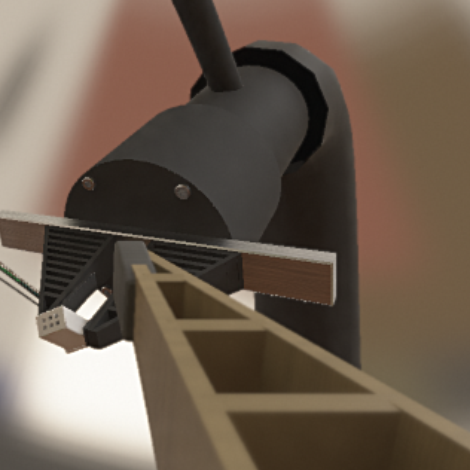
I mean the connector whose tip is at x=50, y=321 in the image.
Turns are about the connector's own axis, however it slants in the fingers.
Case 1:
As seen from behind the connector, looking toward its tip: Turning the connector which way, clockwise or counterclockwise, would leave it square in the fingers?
counterclockwise

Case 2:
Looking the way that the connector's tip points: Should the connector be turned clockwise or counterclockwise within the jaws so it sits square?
counterclockwise

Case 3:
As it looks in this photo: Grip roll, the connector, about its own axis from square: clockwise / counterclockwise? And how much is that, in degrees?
31 deg counterclockwise

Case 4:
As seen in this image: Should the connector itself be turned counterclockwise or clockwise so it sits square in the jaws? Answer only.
clockwise
